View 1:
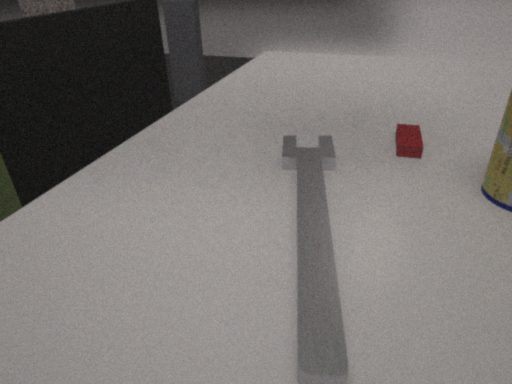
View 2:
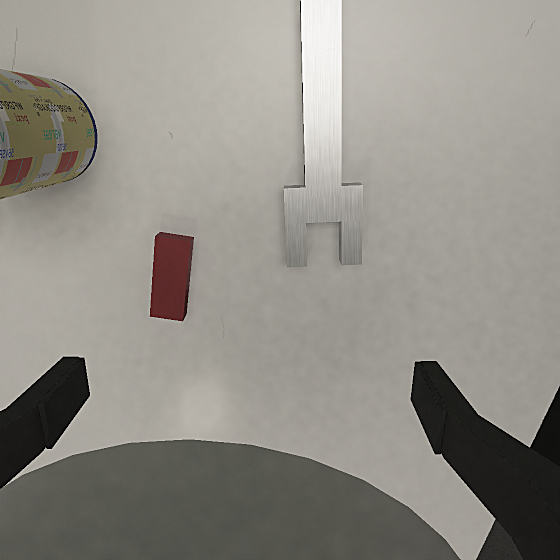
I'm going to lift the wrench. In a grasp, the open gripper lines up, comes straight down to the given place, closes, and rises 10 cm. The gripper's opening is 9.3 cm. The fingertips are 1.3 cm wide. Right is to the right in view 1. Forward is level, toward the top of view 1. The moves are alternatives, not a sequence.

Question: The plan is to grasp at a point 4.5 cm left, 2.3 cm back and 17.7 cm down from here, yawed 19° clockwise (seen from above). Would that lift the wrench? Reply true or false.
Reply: false

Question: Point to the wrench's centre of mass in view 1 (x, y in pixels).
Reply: [311, 205]

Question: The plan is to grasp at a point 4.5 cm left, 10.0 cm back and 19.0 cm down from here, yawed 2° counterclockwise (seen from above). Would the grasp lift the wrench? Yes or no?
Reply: Yes

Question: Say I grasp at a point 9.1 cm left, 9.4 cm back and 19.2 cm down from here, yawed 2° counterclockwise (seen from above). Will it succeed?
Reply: No.

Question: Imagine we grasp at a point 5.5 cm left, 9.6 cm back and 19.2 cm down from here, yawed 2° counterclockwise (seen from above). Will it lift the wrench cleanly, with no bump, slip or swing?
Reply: Yes

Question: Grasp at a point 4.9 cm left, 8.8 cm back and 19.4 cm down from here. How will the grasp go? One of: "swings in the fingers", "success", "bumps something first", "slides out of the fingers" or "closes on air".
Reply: success
